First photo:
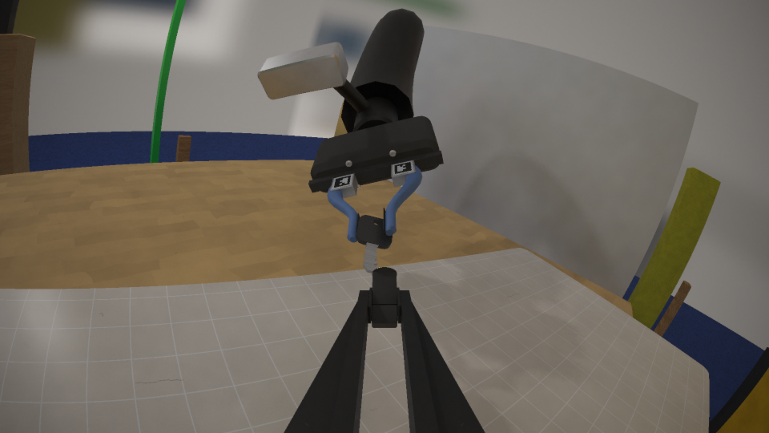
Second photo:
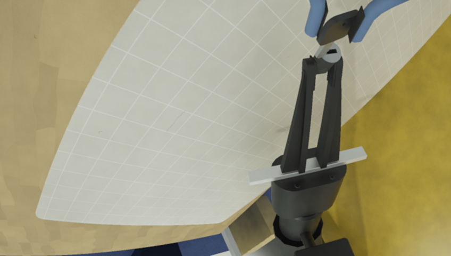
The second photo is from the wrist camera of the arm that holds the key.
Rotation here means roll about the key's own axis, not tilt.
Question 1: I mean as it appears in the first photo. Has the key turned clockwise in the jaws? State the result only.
Yes
